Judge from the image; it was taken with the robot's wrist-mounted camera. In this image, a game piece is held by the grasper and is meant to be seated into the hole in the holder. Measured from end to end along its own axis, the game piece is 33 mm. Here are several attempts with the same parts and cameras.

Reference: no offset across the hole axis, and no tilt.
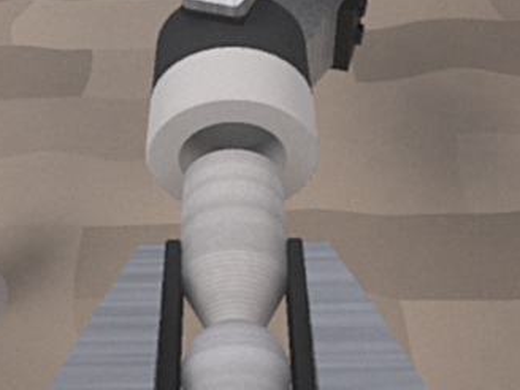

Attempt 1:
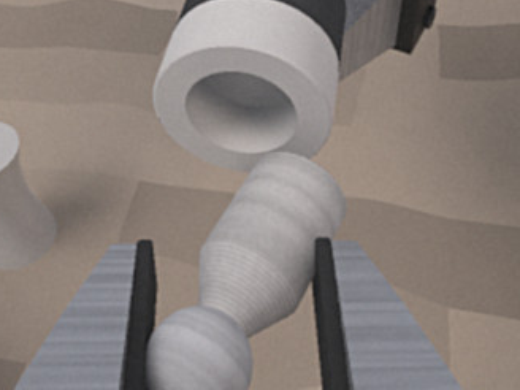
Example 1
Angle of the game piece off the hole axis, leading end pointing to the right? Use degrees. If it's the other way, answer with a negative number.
17
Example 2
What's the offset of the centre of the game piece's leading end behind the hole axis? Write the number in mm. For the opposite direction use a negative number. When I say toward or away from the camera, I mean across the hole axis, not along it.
7.8
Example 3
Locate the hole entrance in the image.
(240, 113)
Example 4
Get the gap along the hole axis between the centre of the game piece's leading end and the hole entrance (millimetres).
3.6 mm

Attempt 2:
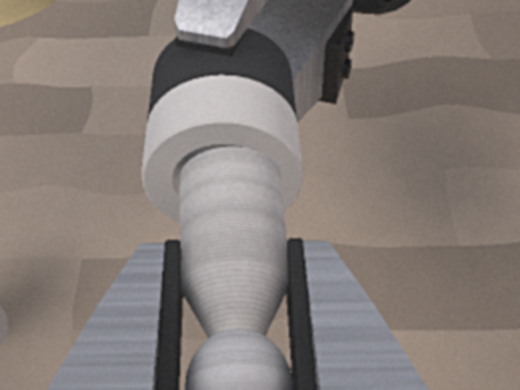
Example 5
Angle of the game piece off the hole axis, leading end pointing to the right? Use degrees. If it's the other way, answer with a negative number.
-1
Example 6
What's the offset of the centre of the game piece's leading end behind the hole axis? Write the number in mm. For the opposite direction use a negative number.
-10.2
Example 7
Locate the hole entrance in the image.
(222, 180)
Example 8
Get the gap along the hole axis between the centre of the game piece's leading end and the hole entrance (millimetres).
8.2 mm

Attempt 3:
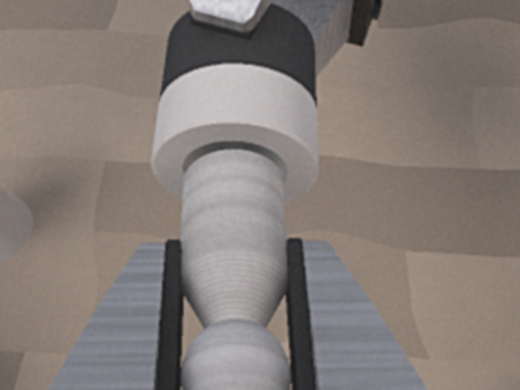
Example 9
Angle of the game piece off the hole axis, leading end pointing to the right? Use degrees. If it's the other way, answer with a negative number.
-3
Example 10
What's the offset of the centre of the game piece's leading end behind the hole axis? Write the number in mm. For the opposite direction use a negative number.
-4.9
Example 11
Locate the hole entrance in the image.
(234, 171)
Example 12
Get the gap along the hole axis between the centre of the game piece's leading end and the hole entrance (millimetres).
4.7 mm

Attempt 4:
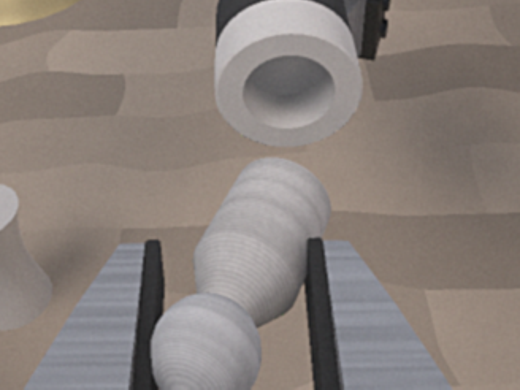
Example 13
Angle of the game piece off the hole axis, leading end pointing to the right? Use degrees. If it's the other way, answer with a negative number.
21
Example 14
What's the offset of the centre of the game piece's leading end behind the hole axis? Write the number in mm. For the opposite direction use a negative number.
-1.9
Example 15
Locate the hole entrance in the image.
(288, 92)
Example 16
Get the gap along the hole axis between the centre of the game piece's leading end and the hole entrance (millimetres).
24.7 mm
